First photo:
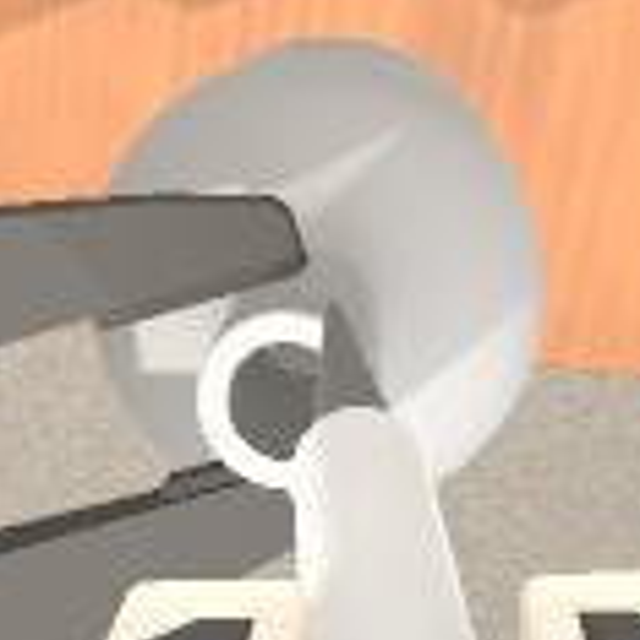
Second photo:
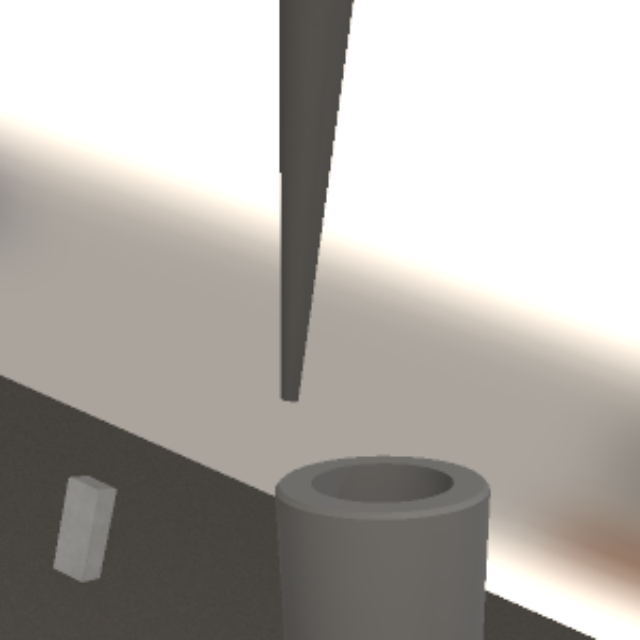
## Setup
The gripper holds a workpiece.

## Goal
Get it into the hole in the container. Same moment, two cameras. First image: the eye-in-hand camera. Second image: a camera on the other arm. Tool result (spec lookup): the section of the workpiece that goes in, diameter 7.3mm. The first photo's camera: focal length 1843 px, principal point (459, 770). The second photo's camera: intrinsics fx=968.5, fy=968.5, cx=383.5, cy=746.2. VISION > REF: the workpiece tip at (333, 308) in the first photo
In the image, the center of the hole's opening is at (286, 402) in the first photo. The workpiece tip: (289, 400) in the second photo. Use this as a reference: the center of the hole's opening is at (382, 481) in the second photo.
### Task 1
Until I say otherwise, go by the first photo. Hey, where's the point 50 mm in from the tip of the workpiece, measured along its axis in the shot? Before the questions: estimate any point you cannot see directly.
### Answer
(366, 509)
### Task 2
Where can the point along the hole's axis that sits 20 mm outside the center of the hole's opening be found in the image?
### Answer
(273, 452)
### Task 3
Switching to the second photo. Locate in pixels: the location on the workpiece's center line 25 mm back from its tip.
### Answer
(313, 37)
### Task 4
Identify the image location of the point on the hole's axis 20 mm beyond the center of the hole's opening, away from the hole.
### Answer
(380, 194)
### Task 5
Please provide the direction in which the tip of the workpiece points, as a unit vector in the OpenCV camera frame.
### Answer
[-0.12, 0.88, 0.47]
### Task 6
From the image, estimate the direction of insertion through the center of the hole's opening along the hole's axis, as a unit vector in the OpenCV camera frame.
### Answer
[0.01, 0.86, 0.51]
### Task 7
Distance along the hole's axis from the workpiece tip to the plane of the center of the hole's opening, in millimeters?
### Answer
4.9 mm
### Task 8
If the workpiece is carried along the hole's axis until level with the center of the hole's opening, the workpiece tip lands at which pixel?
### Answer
(292, 459)
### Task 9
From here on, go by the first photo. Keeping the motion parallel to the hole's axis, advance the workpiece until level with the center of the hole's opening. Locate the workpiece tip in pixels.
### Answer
(334, 300)
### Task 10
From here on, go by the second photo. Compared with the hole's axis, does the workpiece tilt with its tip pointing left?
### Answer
Yes
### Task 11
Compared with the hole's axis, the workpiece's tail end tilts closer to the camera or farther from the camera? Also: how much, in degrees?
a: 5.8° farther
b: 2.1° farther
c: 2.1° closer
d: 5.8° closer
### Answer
b
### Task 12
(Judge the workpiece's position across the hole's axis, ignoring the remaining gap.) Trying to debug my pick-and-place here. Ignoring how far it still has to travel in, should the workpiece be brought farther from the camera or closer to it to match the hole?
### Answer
Closer
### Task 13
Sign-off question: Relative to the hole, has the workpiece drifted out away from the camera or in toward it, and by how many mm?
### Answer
Out away from the camera, 7.7 mm
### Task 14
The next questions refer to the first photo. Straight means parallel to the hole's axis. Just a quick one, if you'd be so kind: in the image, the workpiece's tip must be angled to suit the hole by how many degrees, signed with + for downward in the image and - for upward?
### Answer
+5.9°
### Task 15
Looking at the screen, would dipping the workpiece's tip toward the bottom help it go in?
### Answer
Yes
